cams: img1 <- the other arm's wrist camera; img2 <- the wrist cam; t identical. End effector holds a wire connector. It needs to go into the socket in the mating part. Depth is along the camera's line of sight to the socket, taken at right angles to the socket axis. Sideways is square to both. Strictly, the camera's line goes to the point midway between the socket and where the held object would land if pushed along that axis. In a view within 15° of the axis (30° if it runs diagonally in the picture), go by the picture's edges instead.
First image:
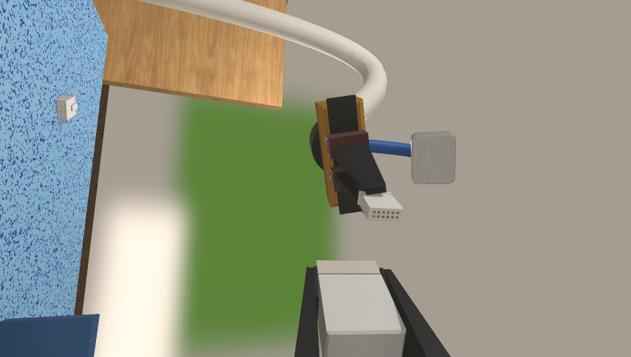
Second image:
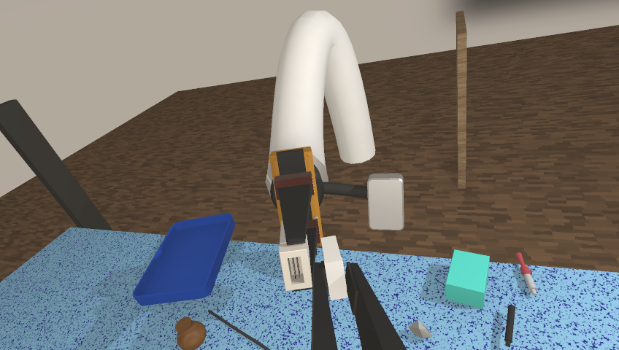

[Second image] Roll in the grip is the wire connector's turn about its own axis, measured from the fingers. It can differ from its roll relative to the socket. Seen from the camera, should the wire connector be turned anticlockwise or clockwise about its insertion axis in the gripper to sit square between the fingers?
Clockwise

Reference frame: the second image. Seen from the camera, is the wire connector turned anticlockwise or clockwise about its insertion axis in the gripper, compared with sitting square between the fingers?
Anticlockwise

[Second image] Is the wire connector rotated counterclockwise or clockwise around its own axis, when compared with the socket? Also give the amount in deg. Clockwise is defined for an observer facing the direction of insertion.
counterclockwise, 2°

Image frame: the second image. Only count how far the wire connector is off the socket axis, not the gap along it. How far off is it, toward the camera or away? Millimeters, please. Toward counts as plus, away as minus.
+24.6 mm

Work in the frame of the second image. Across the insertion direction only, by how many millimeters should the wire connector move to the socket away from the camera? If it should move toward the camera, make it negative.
+24.6 mm
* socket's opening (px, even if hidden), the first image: [344, 275]
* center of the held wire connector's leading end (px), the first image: [385, 214]
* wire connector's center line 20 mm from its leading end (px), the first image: [376, 200]
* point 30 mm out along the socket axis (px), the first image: [335, 244]
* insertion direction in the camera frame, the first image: [0.07, 0.30, -0.95]
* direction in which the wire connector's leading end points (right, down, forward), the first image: [0.07, 0.30, -0.95]
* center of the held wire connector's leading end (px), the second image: [330, 251]
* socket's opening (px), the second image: [296, 270]
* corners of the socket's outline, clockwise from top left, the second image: [287, 258], [300, 256], [304, 282], [291, 284]
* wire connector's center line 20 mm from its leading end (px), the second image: [335, 274]
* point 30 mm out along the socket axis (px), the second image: [296, 304]
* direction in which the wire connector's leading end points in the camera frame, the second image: [-0.05, -0.30, 0.95]
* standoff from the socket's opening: 23.7 mm
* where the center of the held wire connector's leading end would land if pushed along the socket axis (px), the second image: [325, 230]
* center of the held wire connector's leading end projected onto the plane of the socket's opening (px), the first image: [399, 235]

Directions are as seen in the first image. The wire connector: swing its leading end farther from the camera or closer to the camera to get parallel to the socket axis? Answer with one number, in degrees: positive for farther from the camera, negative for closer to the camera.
0
